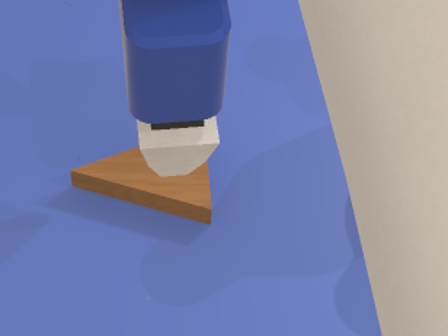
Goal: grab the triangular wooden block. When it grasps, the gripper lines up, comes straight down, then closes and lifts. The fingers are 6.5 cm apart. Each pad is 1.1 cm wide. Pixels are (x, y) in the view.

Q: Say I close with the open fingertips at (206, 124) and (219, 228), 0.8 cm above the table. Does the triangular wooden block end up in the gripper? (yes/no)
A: yes
